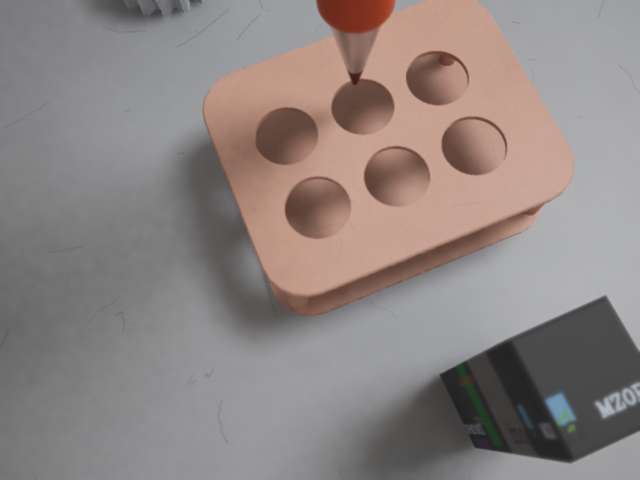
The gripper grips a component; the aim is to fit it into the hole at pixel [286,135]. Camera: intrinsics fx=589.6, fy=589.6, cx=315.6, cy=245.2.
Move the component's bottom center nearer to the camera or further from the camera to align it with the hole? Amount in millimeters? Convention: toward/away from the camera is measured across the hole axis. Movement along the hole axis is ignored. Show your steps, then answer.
Bottom at [355, 82], hole at [286, 135]
Gap along the axis ≈ 10.7 mm
Pushed straight in, it lands at [353, 105]
Its miss has a component of 24.9 px further from the camera
Scale that way ≈ 3.61 px/mm
Offset = 24.9 / 3.61 = 6.9 mm
=> Nearer, 6.9 mm

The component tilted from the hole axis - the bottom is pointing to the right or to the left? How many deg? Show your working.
Bottom at [355, 82]
20 mm back along its center line: [355, 29]
If it were straight, that would be at [357, 26]
The difference has a component of 2.3 px to the left
At about 5.03 px/mm, that's 2.3 / 5.03 = 0.5 mm
Its upper end leans asin(0.5 / 20) = 1° that way, so its bottom points to the right
=> Right, 1 degree

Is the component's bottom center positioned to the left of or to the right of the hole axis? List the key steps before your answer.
Bottom at [355, 82], hole at [286, 135]
Gap along the axis ≈ 10.7 mm
Pushed straight in, it lands at [353, 105]
Its miss has a component of 69.4 px to the right
Scale that way ≈ 4.04 px/mm
Offset = 69.4 / 4.04 = 17.2 mm
=> Right

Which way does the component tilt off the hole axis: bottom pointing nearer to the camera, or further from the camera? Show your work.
If it were straight, the component would be seen about 33° from end-on
It's seen about 30° from end-on
Its upper end leans 33 - 30 = 3° nearer to the camera, so its bottom points further from the camera
=> Further
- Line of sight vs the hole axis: 28 degrees
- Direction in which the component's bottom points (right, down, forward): [0.06, 0.25, 0.97]
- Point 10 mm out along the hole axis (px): [282, 115]
